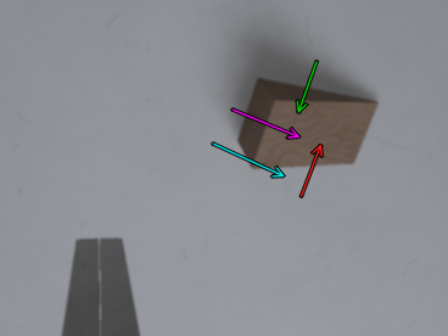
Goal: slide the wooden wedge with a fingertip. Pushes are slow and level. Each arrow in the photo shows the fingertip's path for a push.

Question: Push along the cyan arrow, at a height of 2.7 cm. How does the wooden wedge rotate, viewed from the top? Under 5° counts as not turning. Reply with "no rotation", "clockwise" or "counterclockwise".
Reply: counterclockwise

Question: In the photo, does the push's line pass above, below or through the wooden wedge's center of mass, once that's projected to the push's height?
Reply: Below it

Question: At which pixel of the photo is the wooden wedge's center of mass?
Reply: (296, 126)

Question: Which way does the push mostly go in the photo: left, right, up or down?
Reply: right

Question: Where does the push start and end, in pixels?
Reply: From (213, 143) to (283, 175)
